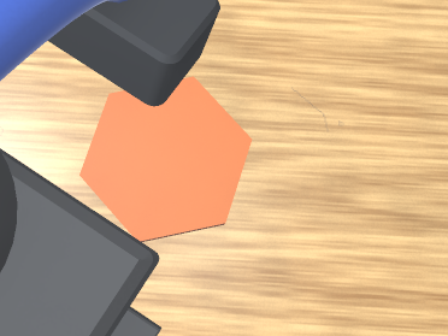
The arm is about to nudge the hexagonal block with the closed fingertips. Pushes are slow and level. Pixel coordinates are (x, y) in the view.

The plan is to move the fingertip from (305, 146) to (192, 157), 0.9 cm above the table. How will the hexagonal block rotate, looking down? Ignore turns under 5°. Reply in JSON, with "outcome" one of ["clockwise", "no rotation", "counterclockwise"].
{"outcome": "no rotation"}
